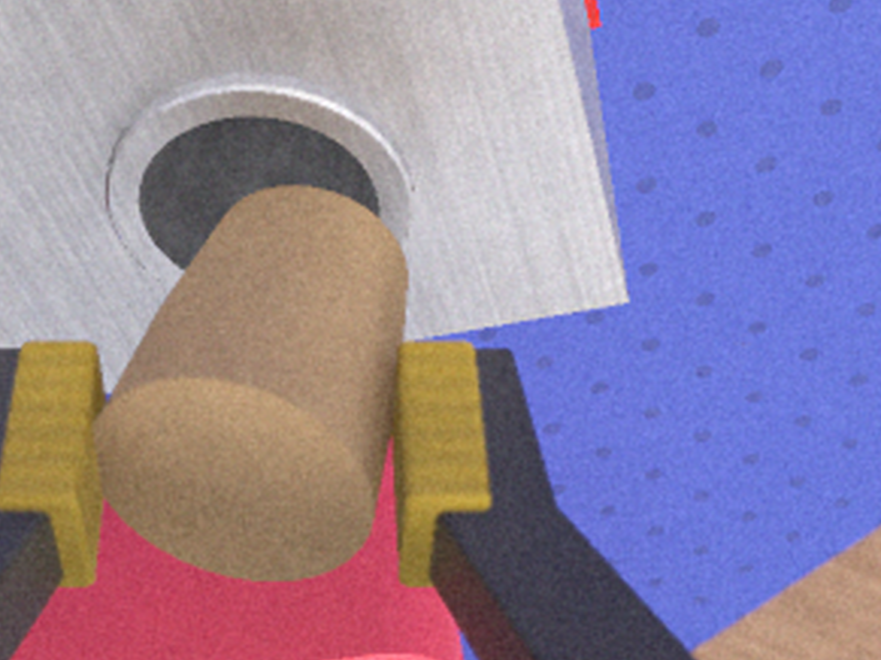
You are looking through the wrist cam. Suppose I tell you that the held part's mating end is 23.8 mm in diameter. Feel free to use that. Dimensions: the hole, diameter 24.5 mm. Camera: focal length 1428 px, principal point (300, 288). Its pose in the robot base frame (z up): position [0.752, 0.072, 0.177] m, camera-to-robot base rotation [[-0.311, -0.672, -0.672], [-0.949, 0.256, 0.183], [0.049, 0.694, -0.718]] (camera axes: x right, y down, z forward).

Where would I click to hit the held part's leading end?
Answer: (310, 266)

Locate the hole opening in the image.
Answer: (258, 210)

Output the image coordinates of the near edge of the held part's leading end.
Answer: (320, 188)

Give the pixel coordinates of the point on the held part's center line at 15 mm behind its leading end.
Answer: (272, 368)

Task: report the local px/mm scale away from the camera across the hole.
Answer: 7.2

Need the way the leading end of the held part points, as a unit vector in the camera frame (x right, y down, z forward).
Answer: [0.24, -0.64, 0.73]

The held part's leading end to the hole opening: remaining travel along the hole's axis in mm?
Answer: 4.7 mm

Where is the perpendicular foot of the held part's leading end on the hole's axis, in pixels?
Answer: (255, 243)

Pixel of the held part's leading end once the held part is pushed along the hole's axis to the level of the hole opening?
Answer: (312, 234)

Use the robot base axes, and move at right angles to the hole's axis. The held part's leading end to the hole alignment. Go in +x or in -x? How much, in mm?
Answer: 4.6 mm +x

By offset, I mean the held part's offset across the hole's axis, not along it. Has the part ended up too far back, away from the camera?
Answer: Yes

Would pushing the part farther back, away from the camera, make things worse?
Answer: Yes

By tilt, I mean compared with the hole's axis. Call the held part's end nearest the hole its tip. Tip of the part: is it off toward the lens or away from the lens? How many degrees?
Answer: Away from the lens, 4°

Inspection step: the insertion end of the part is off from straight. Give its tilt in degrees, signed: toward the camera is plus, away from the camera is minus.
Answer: -4°

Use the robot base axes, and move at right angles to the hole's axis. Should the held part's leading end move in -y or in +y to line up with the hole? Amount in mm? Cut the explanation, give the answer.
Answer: 4.3 mm +y

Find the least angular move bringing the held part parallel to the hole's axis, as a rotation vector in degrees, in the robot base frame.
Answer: [8, -8, 1]

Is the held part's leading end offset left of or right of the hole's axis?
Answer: Right

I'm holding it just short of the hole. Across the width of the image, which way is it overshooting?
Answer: To the right.

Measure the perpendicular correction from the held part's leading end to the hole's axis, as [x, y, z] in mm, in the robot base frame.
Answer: [4.6, 4.3, -0.5]

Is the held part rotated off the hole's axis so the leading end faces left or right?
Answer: Right

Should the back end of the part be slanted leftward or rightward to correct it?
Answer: It should be slanted rightward.
